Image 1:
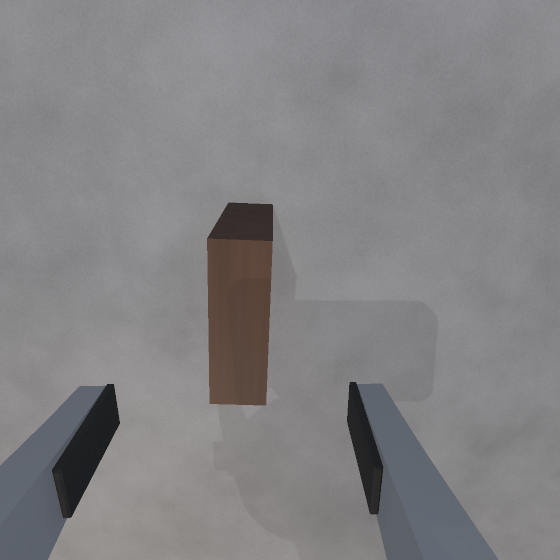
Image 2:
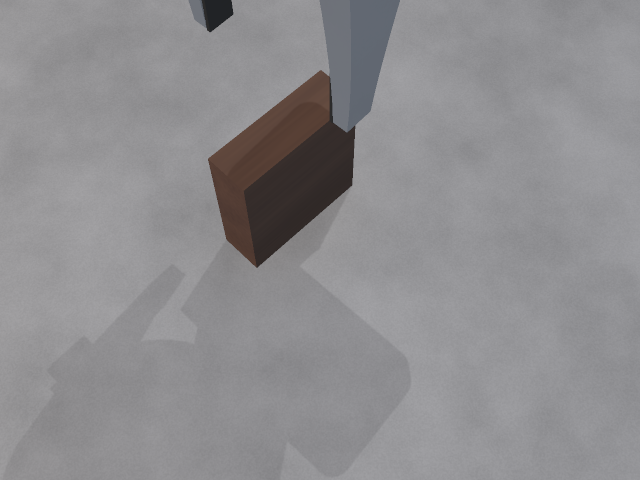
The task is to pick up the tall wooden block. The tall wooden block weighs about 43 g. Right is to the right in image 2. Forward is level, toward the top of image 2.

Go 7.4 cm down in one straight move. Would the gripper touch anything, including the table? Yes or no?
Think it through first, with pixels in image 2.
Path of the gripper's tip: (279, 66) to (288, 184)
Height above the table: 10.0 cm to 2.6 cm
Nothing is in the way.
Answer: No
